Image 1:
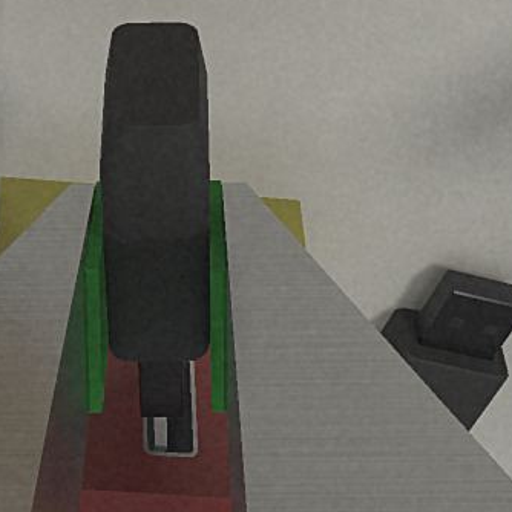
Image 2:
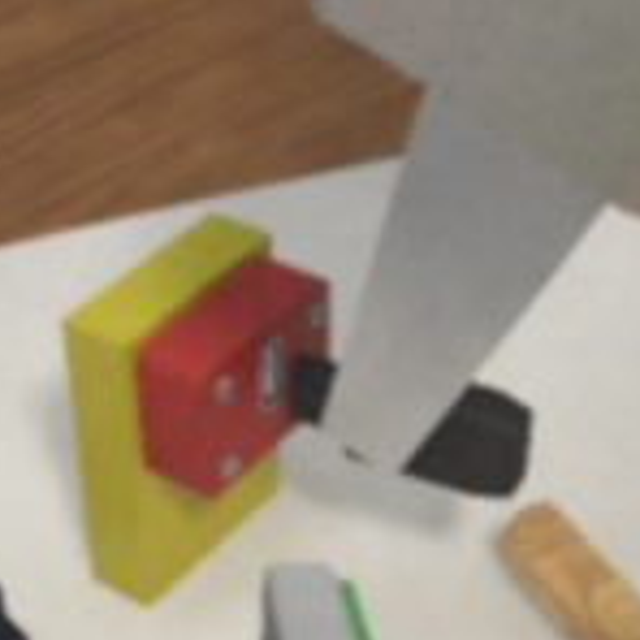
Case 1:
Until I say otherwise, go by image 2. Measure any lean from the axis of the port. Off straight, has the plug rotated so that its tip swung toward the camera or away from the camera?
Toward the camera

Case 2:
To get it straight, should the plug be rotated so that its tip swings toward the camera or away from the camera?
Away from the camera

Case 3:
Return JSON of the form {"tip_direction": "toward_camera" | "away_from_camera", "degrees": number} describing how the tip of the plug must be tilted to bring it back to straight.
{"tip_direction": "away_from_camera", "degrees": 6}

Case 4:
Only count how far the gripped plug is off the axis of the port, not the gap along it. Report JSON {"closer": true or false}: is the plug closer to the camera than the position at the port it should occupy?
{"closer": false}

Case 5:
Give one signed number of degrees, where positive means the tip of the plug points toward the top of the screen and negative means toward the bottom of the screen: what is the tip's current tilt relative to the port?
-6

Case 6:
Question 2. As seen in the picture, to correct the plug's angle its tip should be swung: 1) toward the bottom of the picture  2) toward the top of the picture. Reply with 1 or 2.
2

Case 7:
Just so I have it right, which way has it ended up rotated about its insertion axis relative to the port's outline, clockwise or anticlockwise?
Clockwise

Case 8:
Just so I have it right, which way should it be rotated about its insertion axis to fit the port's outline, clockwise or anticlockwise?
Anticlockwise

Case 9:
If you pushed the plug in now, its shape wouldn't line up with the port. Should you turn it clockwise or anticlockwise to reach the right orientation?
Turn it anticlockwise.
